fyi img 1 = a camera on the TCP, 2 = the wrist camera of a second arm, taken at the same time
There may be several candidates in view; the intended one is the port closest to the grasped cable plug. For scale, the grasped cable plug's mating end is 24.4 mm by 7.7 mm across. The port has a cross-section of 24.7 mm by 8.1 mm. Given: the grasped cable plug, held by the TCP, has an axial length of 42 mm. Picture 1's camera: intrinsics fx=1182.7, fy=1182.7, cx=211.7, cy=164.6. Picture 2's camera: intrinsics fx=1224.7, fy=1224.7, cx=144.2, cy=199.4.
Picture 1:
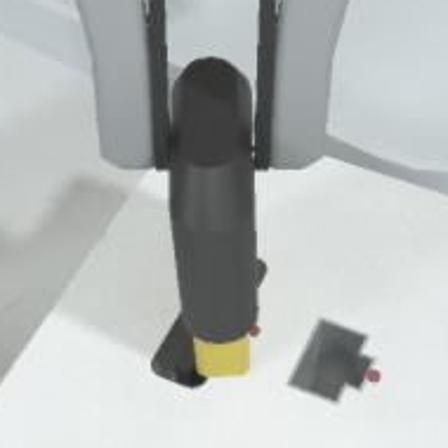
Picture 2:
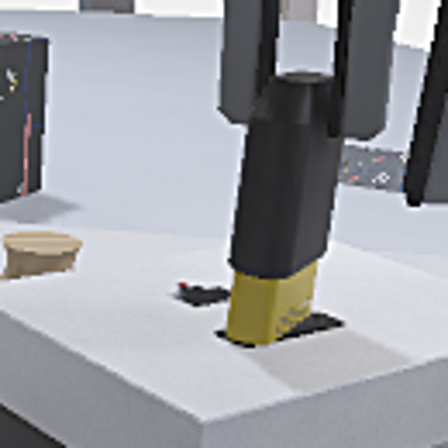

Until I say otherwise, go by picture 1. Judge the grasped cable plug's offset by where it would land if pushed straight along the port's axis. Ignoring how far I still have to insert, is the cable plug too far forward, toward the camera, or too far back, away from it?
It's too far back.

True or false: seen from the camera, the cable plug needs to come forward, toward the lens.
True

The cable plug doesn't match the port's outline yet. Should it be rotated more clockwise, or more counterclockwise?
It should be rotated more clockwise.

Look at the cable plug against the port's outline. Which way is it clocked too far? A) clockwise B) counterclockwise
B

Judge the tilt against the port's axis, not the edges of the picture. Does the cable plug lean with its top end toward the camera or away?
toward

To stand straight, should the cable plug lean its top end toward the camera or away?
away

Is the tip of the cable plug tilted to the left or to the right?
The tip is tilted to the right.

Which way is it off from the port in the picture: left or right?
Right
